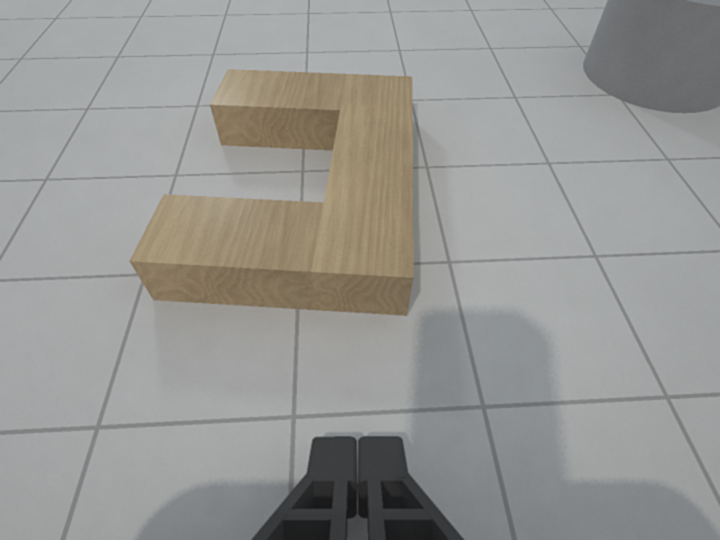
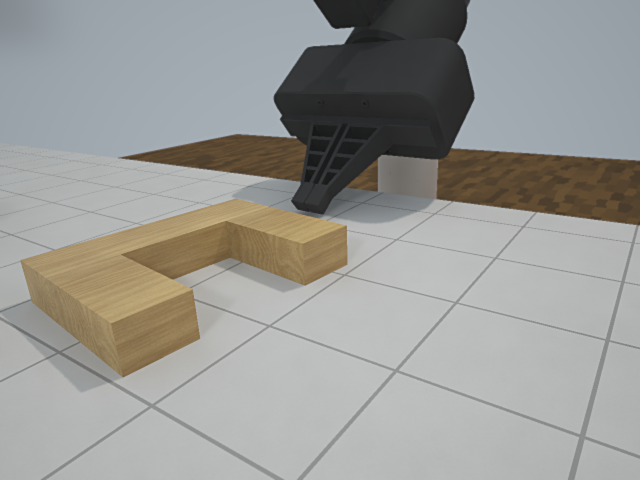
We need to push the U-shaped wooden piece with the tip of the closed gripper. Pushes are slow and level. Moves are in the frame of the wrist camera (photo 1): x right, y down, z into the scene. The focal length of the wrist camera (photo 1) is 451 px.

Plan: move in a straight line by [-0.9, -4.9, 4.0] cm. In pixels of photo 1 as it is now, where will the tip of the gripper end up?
[329, 250]

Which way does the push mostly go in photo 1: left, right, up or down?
up

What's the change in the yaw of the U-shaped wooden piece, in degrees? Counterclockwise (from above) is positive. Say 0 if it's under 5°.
0

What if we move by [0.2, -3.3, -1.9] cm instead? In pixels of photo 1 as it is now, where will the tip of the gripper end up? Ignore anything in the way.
[364, 320]

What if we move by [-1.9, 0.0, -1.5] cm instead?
[261, 484]

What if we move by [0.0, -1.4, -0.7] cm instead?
[357, 402]

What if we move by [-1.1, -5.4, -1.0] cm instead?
[303, 216]

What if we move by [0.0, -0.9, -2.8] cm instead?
[358, 467]
